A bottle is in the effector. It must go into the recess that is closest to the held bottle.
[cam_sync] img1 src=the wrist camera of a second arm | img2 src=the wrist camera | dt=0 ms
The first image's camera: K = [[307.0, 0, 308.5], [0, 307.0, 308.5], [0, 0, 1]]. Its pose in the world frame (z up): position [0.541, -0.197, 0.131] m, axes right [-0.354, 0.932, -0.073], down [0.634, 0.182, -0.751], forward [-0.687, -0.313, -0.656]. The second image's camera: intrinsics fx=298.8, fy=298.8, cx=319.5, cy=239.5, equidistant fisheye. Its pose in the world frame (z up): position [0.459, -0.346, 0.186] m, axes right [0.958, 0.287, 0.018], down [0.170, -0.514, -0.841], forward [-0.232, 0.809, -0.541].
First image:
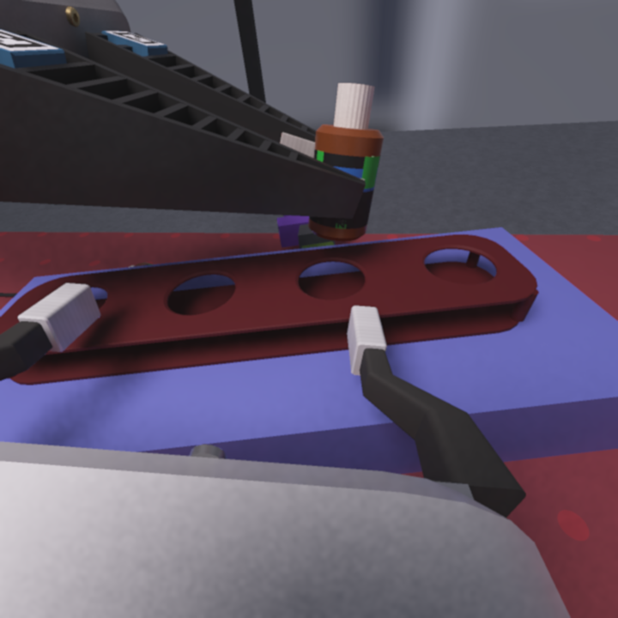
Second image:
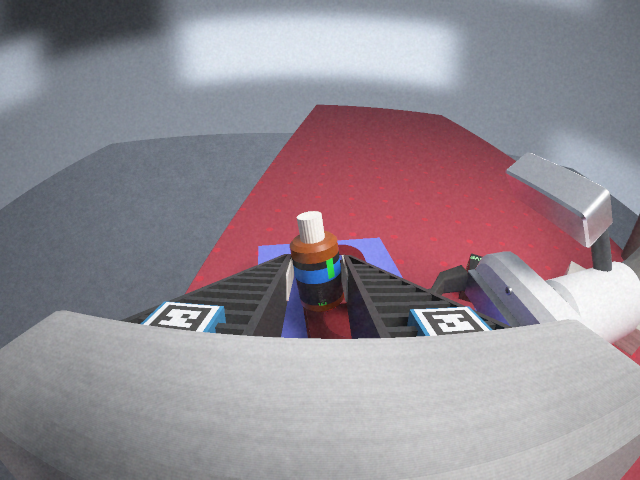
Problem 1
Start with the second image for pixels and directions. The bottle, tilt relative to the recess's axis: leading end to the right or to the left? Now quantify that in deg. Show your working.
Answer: Leading end at (322, 300)
30 mm back along its center line: (314, 252)
If it were straight, that would be at (324, 256)
The difference has a component of 10.0 px to the left
At about 2.01 px/mm, that's 10.0 / 2.01 = 5.0 mm
Its rear end leans asin(5.0 / 30) = 10° that way, so its leading end points to the right
So: right, 10°
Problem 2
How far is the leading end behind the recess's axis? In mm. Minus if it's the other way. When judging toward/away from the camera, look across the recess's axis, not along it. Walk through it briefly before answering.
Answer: The second image: leading end at (322, 300), recess at (348, 317)
The first image: leading end at (336, 232), recess at (331, 276)
Let g be the gap along the axis, d the offset away from the second image's camera, and s the offset to the right in the second image
s ≈ -15.4 mm
In the second image it looks 7.7 mm out along the axis: 0.68 g + 0.73 d + 0.05 s = 7.7
In the first image it looks 2.7 mm across the axis (right is positive): 0.99 d - 0.13 s = 2.7
Solving: g = 11.7 mm, d = 0.7 mm
So: 0.7
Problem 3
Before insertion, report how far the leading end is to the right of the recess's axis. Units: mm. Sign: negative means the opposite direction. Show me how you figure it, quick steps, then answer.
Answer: Leading end at (322, 300), recess at (348, 317)
Gap along the axis ≈ 11.6 mm
Pushed straight in, it lands at (322, 314)
Its miss has a component of 26.8 px to the left
Scale that way ≈ 1.74 px/mm
Offset = 26.8 / 1.74 = 15.4 mm
So: -15.4
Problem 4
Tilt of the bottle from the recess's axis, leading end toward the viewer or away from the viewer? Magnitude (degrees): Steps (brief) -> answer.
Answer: If it were straight, the bottle would be seen about 46° from end-on
It's seen about 54° from end-on
Its rear end leans 54 - 46 = 8° away from the viewer, so its leading end points toward the viewer
So: toward, 8°
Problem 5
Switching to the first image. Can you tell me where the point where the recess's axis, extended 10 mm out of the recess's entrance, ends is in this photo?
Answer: (330, 255)
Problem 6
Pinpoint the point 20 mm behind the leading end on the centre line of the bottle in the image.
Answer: (343, 181)
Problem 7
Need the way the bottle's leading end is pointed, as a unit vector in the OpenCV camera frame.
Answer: [-0.08, 0.84, 0.54]
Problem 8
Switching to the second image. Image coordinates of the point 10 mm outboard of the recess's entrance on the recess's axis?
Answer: (350, 305)
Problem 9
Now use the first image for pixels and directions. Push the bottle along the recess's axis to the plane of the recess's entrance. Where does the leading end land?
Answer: (336, 256)
